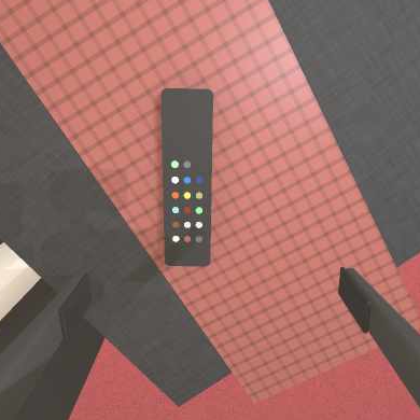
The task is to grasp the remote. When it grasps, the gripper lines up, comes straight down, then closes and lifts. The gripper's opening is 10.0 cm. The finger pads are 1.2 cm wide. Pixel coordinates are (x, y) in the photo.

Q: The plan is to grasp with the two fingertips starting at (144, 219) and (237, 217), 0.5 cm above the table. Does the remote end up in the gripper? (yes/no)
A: yes
